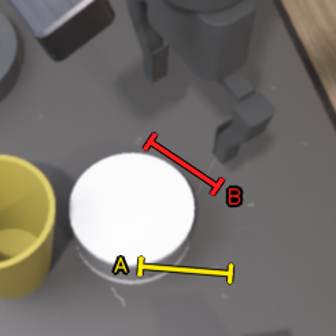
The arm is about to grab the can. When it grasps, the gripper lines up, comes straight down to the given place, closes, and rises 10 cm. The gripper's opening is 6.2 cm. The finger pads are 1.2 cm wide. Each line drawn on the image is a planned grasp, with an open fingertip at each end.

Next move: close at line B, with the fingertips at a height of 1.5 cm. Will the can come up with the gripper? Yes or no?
No
